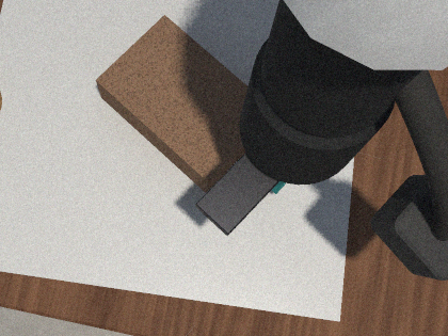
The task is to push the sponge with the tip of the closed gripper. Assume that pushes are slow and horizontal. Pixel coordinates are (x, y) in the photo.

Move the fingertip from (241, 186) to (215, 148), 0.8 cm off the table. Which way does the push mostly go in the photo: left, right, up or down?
up

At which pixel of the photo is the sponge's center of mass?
(185, 104)

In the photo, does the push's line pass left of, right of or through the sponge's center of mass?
Through it

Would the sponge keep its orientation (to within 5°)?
Yes
